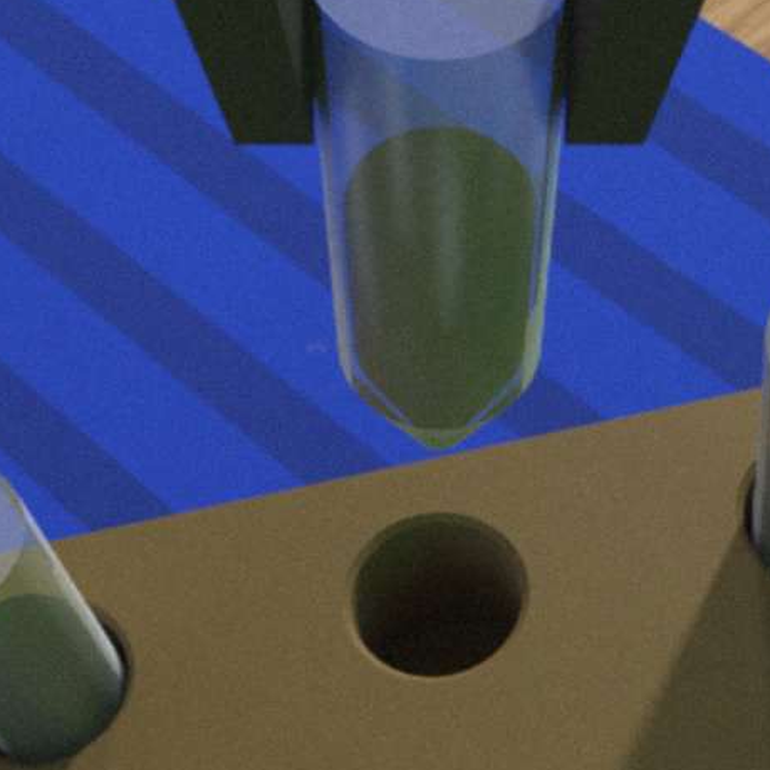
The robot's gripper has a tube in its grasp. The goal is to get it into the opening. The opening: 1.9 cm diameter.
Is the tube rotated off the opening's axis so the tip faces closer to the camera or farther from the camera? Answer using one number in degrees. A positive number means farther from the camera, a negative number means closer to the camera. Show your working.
Tip at (439, 429)
50 mm back along its center line: (439, 59)
If it were straight, that would be at (354, 37)
The difference has a component of 38.1 px closer to the camera
At about 11.52 px/mm, that's 38.1 / 11.52 = 3.3 mm
Its upper end leans asin(3.3 / 50) = 4° that way, so its tip points farther from the camera
=> 4

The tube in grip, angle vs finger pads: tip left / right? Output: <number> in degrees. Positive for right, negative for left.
0

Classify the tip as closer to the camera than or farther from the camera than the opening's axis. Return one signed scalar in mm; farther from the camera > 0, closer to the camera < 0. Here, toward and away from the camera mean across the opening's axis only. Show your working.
Tip at (439, 429), opening at (435, 595)
Gap along the axis ≈ 40.2 mm
Pushed straight in, it lands at (481, 623)
Its miss has a component of 38.1 px closer to the camera
Scale that way ≈ 8.18 px/mm
Offset = 38.1 / 8.18 = 4.7 mm
=> -4.7

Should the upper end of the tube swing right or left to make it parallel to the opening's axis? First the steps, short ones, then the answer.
Tip at (439, 429)
50 mm back along its center line: (439, 59)
If it were straight, that would be at (354, 37)
The difference has a component of 76.3 px right
At about 15.11 px/mm, that's 76.3 / 15.11 = 5.0 mm
Its upper end leans asin(5.0 / 50) = 6° that way, so its tip points left
=> left

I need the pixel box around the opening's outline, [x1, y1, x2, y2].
[349, 519, 521, 673]

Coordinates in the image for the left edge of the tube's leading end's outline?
(416, 434)

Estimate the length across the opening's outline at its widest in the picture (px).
173

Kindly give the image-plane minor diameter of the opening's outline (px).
153

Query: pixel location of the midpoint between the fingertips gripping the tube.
(439, 67)

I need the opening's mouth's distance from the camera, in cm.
21.1 cm

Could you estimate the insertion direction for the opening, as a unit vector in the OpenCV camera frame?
[0.11, 0.43, 0.89]

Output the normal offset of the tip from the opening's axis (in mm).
6.2
